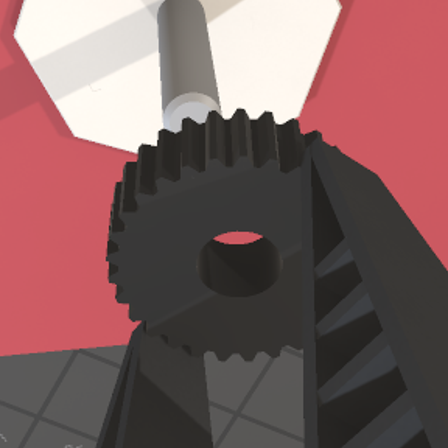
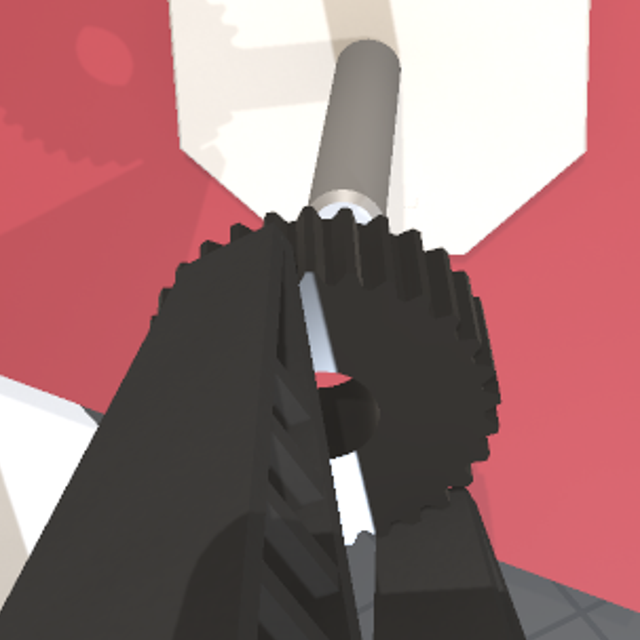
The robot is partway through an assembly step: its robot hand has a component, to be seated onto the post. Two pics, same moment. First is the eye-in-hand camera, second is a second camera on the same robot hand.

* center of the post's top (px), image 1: [192, 122]
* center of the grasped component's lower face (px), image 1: [236, 213]
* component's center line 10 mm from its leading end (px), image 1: [238, 255]
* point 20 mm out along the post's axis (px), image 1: [198, 172]
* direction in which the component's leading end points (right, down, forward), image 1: [0.00, -0.48, 0.88]
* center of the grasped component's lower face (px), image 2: [317, 345]
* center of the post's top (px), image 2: [343, 229]
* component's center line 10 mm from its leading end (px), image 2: [320, 403]
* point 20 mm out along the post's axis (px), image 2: [332, 304]
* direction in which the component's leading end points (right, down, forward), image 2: [0.00, -0.48, 0.88]
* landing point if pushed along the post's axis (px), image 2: [342, 193]
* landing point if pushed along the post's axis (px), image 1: [219, 109]

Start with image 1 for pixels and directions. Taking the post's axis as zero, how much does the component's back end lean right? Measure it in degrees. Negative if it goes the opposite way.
-4

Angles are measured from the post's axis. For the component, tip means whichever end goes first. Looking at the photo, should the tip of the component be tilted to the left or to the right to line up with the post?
To the left.

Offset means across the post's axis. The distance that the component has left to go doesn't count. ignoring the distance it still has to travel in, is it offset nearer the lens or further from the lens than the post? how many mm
nearer the lens, 2 mm

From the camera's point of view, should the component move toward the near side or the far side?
Toward the far side.

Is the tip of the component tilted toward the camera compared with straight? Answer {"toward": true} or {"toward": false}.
{"toward": true}

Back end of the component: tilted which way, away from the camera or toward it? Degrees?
Away from the camera, 8°
